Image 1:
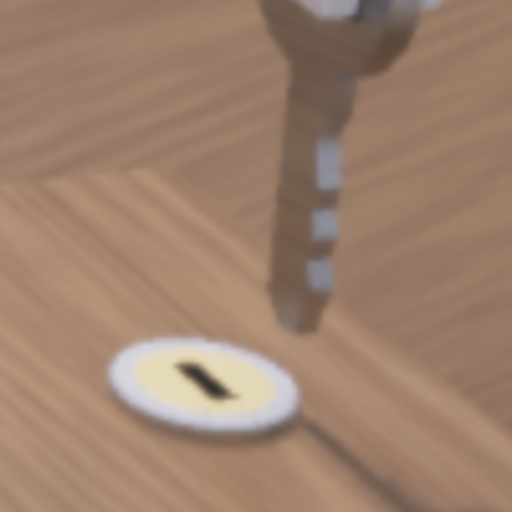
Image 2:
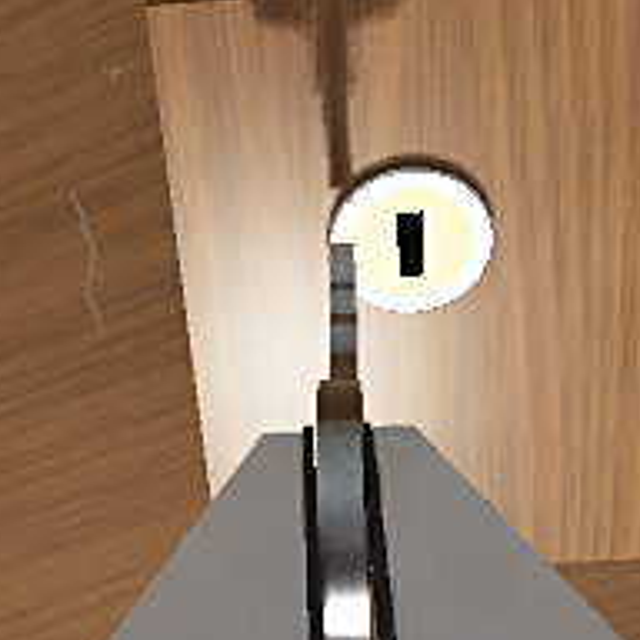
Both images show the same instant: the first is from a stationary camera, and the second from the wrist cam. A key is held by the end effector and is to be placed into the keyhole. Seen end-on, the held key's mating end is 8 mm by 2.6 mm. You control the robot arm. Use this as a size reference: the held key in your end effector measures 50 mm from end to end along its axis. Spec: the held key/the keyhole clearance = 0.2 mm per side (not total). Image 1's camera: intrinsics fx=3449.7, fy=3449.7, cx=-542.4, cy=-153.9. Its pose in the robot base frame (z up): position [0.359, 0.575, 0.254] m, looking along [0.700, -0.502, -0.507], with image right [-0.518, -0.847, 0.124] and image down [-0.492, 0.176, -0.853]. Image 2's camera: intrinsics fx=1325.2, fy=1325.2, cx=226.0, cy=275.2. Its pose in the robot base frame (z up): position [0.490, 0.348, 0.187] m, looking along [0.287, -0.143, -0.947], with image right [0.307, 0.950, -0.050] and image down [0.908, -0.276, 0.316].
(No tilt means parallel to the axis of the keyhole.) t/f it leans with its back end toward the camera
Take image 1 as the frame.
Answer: false
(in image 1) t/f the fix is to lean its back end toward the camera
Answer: true
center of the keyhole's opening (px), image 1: (204, 381)
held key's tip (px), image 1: (297, 330)
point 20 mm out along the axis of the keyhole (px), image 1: (229, 199)
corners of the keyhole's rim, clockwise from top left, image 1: (168, 363), (195, 360), (240, 399), (213, 402)
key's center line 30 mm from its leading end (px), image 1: (328, 39)
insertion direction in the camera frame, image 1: [-0.05, 0.94, 0.32]
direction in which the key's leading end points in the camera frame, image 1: [-0.05, 0.98, 0.20]
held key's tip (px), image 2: (343, 252)
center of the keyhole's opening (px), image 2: (411, 244)
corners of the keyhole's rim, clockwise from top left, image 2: (396, 212), (424, 210), (425, 275), (398, 277)
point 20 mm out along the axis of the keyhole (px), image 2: (428, 342)
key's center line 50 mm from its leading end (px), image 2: (346, 633)
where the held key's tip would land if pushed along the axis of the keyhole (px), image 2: (340, 223)
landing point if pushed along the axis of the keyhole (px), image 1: (289, 387)
